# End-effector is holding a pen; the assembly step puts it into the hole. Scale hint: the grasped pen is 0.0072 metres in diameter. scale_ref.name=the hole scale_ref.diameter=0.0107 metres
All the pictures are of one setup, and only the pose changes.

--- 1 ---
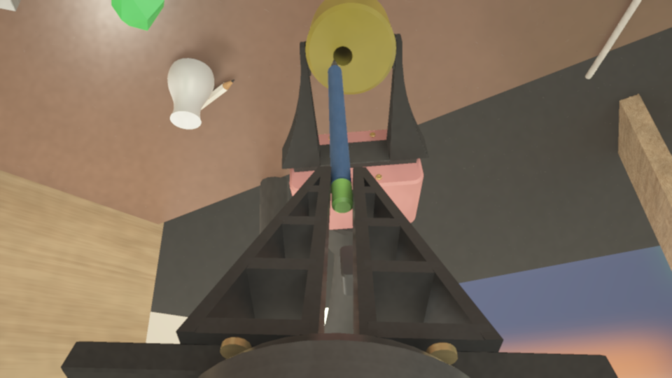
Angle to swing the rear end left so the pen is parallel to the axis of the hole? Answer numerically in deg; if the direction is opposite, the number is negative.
+3
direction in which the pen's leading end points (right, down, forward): [-0.03, -0.66, 0.75]

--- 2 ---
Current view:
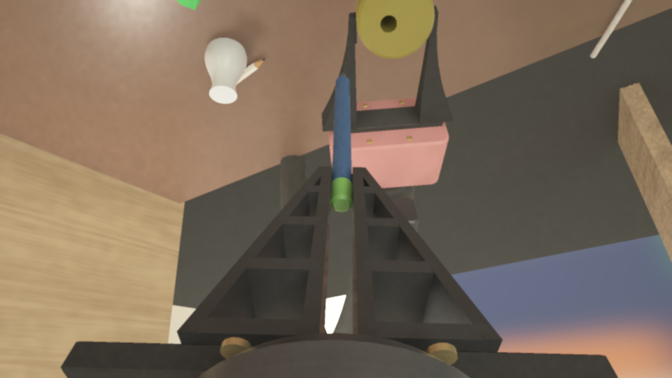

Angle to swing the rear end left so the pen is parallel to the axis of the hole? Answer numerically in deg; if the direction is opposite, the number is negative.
0
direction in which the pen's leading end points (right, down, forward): [0.02, -0.61, 0.79]

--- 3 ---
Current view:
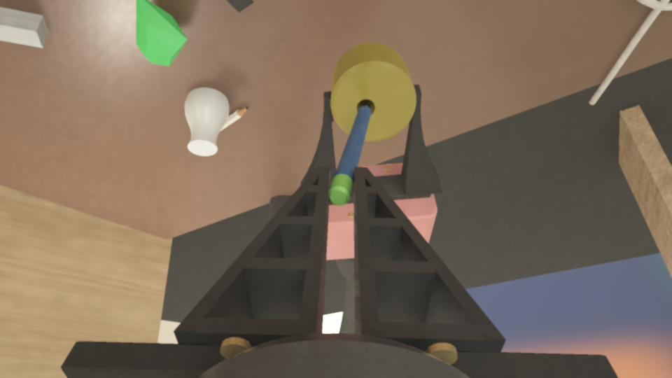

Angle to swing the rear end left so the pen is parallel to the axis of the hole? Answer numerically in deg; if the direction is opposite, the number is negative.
-6
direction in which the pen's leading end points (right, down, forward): [0.15, -0.44, 0.89]

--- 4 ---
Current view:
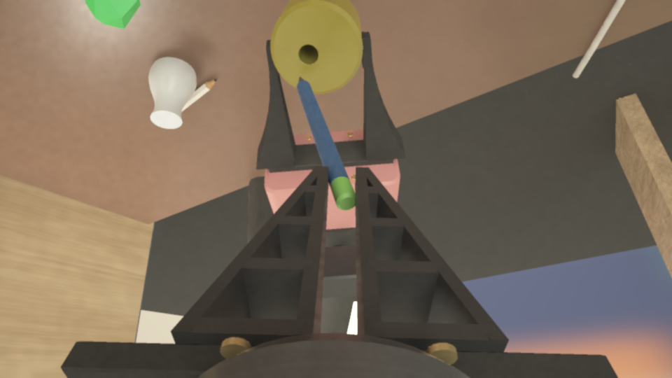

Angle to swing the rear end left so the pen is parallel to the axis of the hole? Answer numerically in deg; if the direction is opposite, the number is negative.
+13
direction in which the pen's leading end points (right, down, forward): [-0.21, -0.58, 0.79]

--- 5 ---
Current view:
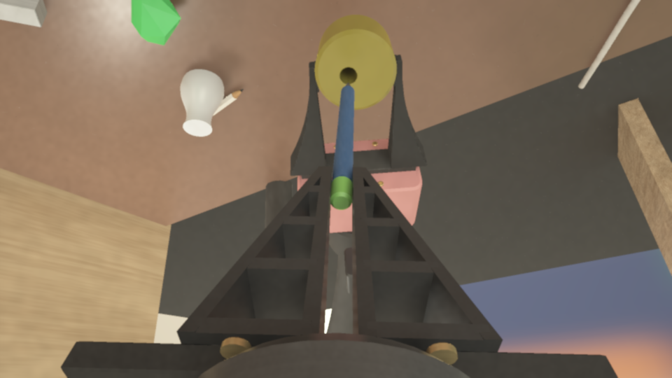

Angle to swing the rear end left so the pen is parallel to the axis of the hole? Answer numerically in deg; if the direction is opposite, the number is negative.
-1
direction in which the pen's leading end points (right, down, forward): [0.05, -0.56, 0.83]

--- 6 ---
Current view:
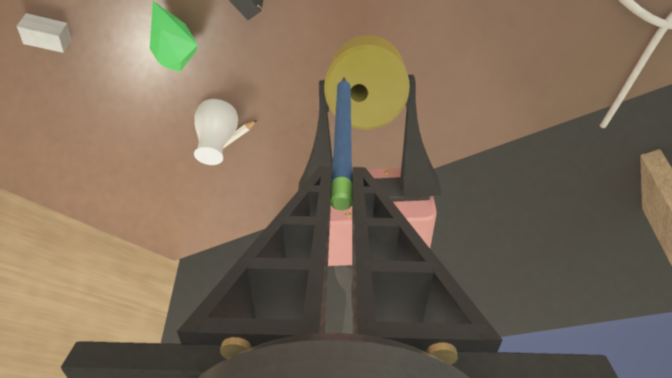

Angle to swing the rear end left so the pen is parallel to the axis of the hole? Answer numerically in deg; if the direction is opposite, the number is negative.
+3
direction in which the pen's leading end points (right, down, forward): [0.02, -0.58, 0.81]

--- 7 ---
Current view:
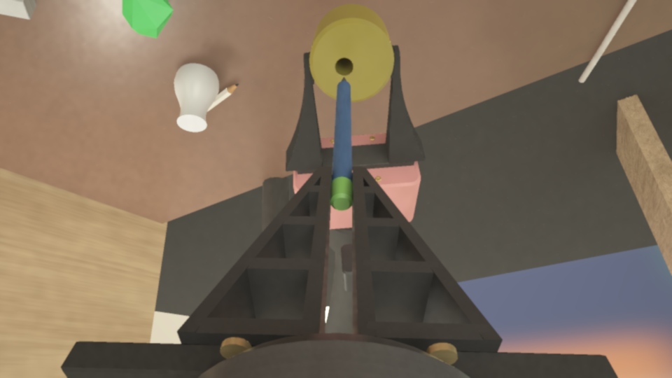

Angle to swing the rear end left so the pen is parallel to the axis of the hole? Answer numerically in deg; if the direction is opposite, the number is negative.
0
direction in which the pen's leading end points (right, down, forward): [0.02, -0.58, 0.81]

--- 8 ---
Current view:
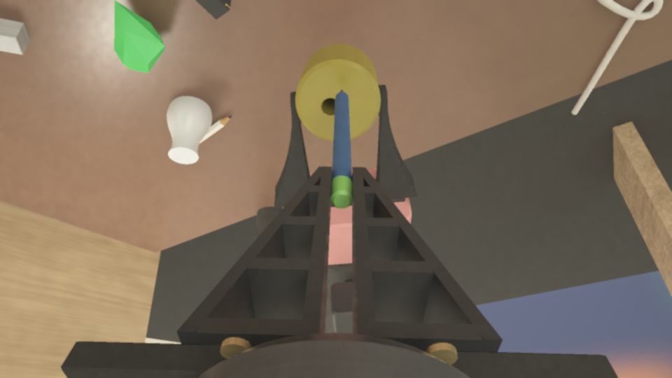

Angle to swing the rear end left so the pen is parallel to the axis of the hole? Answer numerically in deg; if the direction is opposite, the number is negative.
+1
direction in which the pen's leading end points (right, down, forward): [0.01, -0.52, 0.85]
